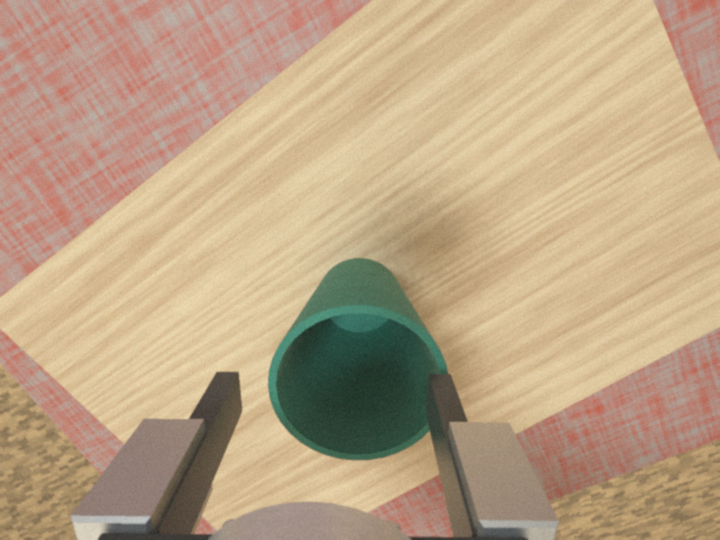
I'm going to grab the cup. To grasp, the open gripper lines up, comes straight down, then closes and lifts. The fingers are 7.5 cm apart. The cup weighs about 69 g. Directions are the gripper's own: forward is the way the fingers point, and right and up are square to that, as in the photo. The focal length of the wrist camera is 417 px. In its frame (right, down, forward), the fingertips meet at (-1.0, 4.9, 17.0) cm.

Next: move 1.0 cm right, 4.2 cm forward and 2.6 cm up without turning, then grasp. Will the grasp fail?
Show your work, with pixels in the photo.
Open fingertips: (282, 291) and (438, 293)
Their height above the table: 6.3 cm
Way in: clear.
The fingers overlap it by 3.7 cm from their tips.
Width at the pads: 6.6 cm
Once gripped, the pads press on it about 15° from head-on.
Weight: about 69 g
Center of mass: (359, 331), 2.9 cm horizontally from the middle of where it's gripped
The pads can hold that.
Answer: No.

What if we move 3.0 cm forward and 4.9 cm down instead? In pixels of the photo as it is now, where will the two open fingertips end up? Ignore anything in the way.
(265, 436) and (411, 437)

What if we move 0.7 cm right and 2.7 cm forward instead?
(271, 355) and (431, 356)
